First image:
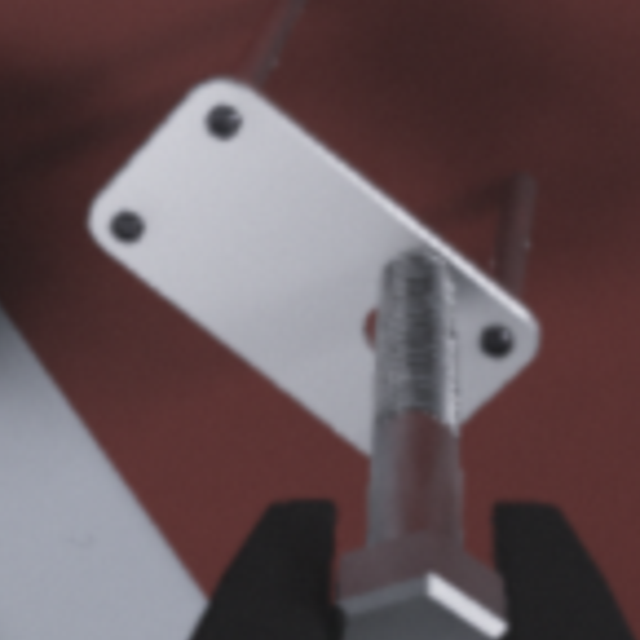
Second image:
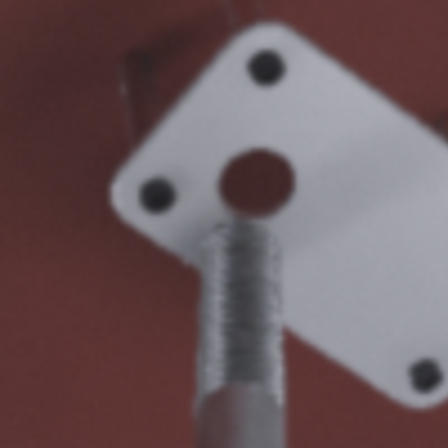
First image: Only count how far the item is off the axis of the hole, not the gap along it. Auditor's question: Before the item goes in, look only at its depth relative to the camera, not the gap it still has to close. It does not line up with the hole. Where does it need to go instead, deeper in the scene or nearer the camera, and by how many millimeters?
Deeper in the scene, 9 mm
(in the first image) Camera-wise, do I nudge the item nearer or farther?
farther
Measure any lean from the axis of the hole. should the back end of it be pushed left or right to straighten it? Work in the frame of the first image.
left
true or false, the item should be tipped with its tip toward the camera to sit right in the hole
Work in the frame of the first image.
true
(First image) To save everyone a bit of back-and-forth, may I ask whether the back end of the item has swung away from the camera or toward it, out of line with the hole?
Toward
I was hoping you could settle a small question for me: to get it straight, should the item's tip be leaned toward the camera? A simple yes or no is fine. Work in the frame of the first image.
Yes
